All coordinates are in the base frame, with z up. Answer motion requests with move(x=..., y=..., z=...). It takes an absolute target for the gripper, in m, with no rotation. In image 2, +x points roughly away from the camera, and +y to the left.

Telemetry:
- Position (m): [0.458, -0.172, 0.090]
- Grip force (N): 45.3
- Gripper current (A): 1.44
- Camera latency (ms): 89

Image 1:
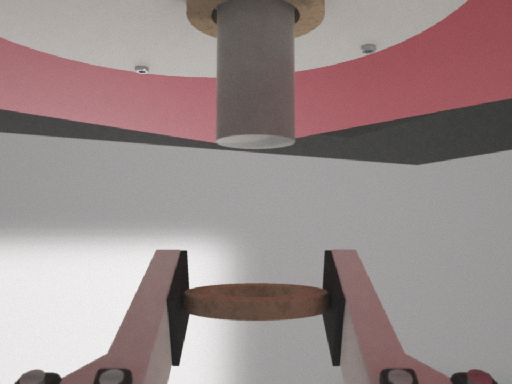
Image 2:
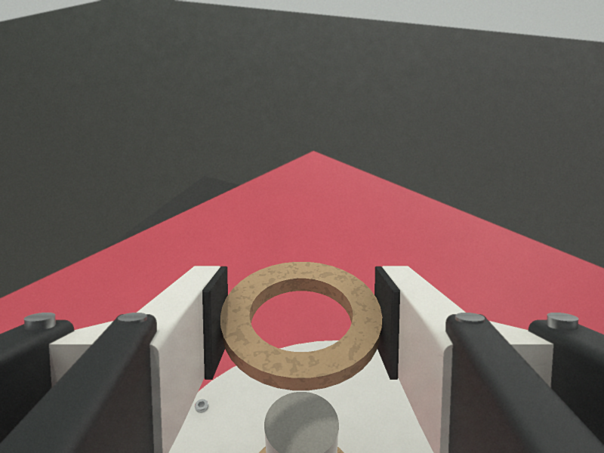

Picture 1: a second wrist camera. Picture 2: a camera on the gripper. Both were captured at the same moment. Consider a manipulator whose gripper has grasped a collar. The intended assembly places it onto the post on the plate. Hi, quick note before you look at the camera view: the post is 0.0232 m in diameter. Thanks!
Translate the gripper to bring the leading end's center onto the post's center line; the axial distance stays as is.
move(x=0.458, y=-0.172, z=0.090)

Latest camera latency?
89 ms
